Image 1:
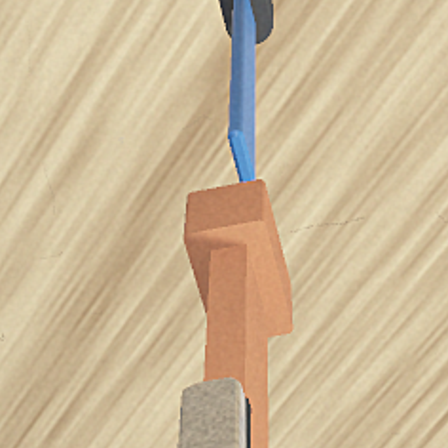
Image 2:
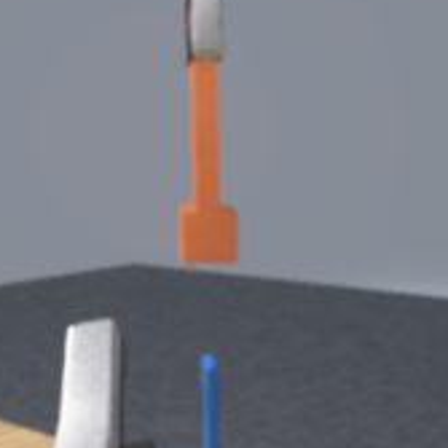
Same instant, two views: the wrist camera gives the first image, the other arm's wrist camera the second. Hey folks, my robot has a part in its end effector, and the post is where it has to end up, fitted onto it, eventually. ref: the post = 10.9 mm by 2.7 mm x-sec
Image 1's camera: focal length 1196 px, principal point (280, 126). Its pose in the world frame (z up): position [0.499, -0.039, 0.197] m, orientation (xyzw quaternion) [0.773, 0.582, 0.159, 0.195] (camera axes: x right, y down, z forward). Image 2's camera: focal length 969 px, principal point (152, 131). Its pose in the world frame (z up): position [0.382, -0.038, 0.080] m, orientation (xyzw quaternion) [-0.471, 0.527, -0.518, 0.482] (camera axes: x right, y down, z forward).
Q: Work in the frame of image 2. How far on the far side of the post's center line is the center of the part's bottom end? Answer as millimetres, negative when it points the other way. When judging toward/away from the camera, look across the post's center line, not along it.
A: 0.0

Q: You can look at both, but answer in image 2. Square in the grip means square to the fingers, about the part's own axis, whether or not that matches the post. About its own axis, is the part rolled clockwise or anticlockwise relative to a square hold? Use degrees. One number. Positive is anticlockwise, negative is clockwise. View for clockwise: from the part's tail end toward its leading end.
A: 0
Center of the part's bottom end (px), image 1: (240, 240)
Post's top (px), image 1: (241, 161)
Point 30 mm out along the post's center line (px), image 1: (239, 270)
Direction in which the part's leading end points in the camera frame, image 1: [-0.02, -0.49, 0.87]
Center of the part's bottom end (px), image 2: (207, 257)
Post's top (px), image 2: (209, 359)
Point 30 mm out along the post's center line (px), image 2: (207, 223)
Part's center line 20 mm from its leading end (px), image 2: (205, 166)
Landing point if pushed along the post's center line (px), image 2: (209, 359)
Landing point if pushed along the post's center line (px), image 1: (241, 161)
